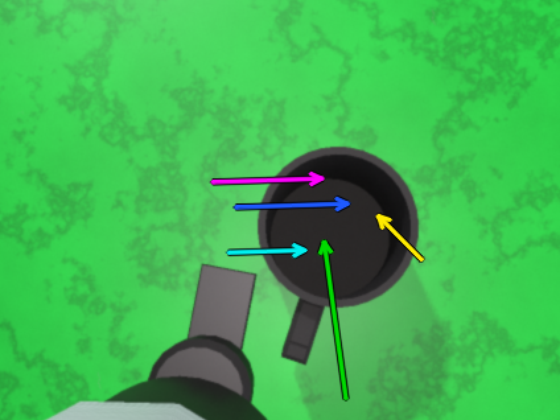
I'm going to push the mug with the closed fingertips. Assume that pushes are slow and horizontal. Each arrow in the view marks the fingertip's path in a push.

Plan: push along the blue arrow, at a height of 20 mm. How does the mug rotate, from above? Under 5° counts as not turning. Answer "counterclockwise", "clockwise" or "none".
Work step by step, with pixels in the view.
The push goes from [236, 207] to [347, 203].
In the view, it goes mostly right.
The center of mass is at [328, 245].
The push's line passes above the center of mass.
Pushing right, above the center of mass, turns it clockwise.
Answer: clockwise
